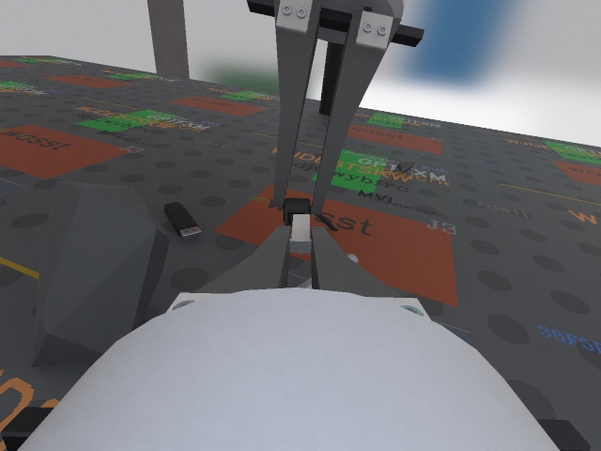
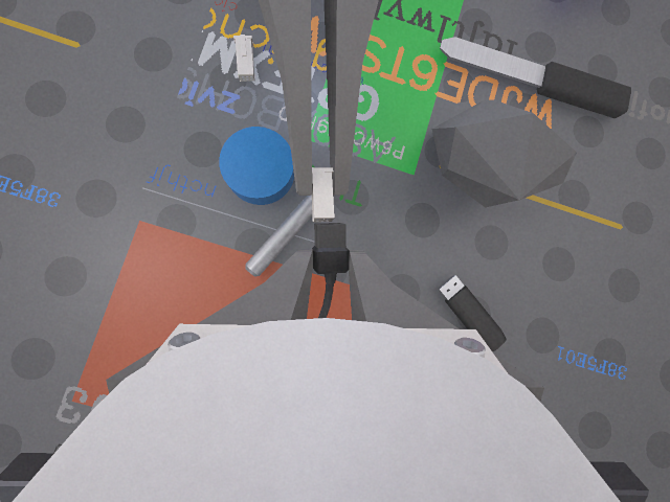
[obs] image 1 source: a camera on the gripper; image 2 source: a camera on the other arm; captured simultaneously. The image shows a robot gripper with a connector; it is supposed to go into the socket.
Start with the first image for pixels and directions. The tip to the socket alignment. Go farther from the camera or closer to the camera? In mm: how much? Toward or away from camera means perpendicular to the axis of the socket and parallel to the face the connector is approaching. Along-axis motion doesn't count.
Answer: 0 mm
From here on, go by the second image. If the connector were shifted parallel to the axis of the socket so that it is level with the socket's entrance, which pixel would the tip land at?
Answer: (323, 223)
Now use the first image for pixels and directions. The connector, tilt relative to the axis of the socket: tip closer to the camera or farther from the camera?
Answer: Closer
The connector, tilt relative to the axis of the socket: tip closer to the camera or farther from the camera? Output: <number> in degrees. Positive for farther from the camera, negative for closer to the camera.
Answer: -18.2
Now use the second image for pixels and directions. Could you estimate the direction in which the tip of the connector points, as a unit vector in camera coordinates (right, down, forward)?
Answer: [0.06, 0.98, -0.17]
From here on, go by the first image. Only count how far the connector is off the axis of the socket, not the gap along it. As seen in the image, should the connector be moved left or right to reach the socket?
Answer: Left
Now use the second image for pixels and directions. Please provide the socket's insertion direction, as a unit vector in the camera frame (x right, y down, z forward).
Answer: [0.01, 0.99, 0.14]
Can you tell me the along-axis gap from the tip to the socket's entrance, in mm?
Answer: 2 mm
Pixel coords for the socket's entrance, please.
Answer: (329, 223)
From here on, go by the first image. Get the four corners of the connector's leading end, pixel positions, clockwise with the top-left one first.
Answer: (293, 213), (309, 214), (309, 224), (293, 224)
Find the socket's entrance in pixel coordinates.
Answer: (296, 218)
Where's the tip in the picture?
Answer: (301, 219)
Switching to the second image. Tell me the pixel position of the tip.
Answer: (323, 220)
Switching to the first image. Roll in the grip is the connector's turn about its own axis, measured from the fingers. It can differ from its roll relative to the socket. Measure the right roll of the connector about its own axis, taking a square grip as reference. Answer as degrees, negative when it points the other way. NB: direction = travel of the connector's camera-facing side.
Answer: -0.1
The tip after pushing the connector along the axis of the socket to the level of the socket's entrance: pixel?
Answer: (301, 218)
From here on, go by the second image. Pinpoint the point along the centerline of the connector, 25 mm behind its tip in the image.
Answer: (320, 172)
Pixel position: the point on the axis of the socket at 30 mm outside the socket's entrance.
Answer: (328, 161)
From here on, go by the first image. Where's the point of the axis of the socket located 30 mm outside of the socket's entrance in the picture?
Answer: (294, 235)
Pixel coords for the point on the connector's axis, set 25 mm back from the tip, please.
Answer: (300, 246)
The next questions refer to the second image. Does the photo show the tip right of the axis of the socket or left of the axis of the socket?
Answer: Left
